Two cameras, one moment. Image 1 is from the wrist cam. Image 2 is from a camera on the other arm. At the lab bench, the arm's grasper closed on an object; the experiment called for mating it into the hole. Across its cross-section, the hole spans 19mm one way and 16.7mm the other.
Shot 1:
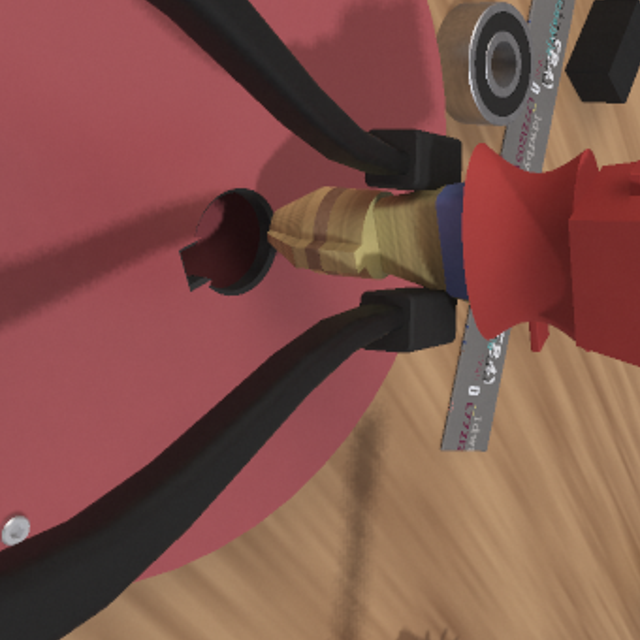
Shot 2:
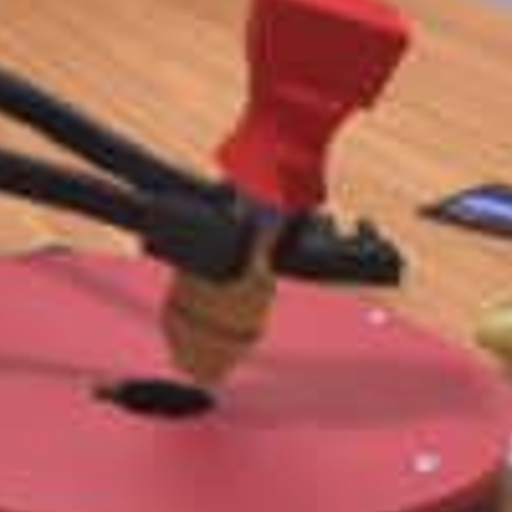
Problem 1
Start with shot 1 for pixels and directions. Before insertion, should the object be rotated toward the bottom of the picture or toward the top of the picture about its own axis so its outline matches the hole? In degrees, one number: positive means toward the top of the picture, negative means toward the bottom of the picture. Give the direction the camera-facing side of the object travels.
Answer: 2
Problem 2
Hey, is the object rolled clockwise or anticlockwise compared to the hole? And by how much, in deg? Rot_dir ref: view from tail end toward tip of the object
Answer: Anticlockwise, 2°
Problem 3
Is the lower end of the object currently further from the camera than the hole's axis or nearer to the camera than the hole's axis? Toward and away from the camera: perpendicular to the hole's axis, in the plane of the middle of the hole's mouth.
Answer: Further
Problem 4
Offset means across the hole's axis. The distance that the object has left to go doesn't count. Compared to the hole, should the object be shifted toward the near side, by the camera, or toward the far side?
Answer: Toward the near side, 5.0 mm.
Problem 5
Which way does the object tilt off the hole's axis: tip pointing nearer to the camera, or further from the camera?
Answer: Nearer
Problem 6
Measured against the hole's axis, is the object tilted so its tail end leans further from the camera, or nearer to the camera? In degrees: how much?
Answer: Further, 12°
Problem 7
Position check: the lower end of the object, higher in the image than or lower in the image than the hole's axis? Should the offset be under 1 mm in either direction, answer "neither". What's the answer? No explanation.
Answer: Higher
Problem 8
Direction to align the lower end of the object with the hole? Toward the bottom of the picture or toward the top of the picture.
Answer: Down
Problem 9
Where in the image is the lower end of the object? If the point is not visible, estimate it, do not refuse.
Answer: [281, 226]
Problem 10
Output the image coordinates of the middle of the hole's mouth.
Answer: [238, 242]
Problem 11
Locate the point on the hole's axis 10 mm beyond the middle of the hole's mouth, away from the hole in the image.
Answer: [281, 248]
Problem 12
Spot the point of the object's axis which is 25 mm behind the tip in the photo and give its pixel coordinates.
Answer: [415, 238]
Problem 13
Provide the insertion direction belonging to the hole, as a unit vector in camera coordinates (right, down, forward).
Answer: [-0.86, -0.09, 0.50]
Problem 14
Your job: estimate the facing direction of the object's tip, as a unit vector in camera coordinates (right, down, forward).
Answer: [-0.95, -0.07, 0.30]
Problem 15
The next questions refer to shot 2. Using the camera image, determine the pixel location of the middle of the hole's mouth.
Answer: [161, 397]
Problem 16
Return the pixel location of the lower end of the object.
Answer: [200, 376]
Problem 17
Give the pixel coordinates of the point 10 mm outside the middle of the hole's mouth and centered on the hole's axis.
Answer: [166, 341]
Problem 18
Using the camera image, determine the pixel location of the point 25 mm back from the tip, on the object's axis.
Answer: [246, 243]
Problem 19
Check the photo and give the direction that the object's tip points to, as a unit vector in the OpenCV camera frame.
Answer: [-0.33, 0.88, 0.33]
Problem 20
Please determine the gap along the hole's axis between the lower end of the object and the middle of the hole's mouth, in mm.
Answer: 4.1 mm
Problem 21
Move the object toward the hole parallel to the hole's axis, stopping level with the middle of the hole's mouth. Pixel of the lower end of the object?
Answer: [197, 399]
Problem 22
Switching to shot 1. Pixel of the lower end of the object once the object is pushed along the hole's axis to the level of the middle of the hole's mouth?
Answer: [263, 223]
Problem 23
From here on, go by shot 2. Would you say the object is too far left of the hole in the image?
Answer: No
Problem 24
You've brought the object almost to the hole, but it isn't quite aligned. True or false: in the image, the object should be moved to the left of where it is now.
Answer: True
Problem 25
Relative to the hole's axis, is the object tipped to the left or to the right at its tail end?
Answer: Right
